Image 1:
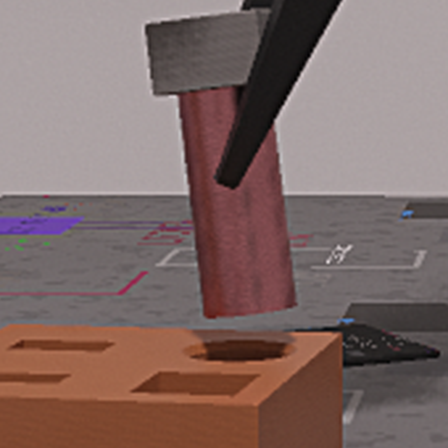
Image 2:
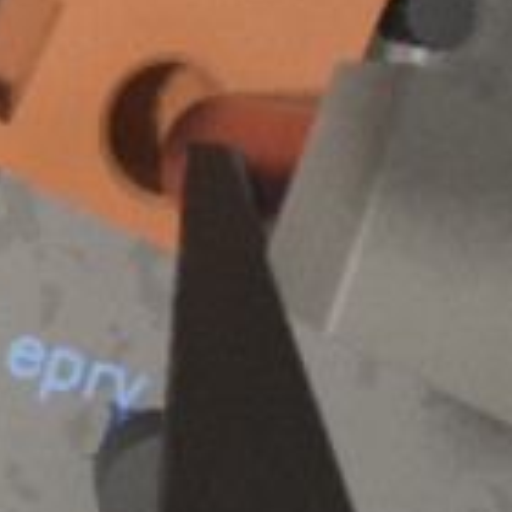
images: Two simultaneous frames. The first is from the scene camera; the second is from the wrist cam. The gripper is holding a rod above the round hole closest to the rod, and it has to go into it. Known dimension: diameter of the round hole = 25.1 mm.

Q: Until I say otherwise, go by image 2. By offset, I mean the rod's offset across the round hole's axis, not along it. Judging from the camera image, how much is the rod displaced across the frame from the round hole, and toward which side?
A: 7 mm toward the right

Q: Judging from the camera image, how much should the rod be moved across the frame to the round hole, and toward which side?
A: 7 mm toward the left

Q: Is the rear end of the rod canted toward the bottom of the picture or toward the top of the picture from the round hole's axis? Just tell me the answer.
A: up

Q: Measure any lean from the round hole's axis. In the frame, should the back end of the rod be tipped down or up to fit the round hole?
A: down

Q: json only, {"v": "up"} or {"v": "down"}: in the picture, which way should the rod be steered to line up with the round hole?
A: {"v": "up"}

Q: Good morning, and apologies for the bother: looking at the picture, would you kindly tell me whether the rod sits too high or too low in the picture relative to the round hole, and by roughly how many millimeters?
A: Too low, by 4 mm

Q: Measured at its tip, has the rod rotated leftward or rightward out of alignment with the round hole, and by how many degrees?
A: Leftward, 6°
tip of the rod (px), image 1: x=250, y=311
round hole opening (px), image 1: x=239, y=350
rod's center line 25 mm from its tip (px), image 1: x=238, y=211
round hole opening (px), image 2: x=174, y=130
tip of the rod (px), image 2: x=222, y=163
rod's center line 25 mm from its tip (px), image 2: x=283, y=183
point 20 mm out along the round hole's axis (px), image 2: x=201, y=152
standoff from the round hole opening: 8 mm
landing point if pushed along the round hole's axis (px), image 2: x=210, y=153
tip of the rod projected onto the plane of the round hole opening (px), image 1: x=251, y=344
